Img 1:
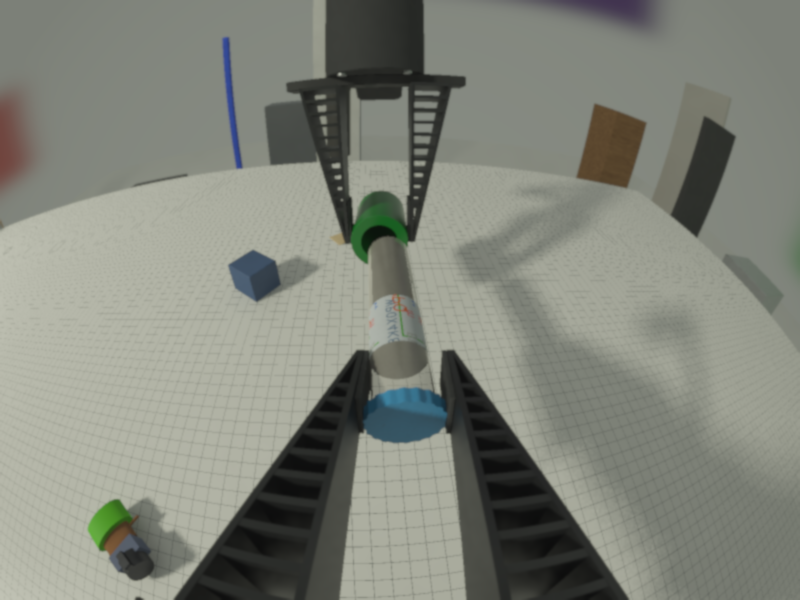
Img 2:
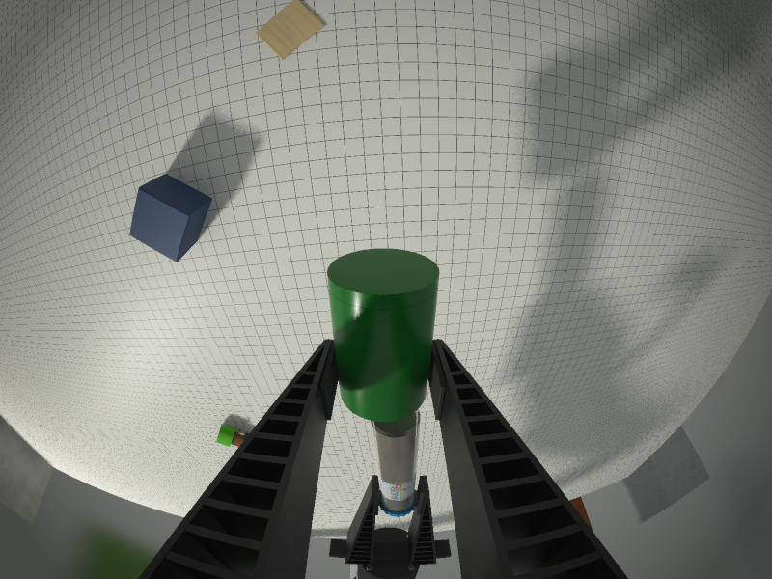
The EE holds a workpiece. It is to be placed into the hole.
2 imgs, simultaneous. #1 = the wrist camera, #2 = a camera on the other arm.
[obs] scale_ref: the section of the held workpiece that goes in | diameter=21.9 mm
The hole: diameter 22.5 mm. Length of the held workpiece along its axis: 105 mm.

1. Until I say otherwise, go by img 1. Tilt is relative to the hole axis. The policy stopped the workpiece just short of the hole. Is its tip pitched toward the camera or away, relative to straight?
Its tip is pitched toward the camera.
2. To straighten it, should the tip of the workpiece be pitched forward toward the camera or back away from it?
The tip should be pitched back away from the camera.
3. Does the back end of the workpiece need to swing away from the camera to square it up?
No
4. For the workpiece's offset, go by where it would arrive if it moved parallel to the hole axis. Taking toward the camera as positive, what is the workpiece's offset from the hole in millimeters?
1.0 mm
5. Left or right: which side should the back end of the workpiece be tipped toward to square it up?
Left
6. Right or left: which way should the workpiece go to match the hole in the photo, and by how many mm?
Left, 5.1 mm
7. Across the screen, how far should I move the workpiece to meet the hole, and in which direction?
5.1 mm to the left
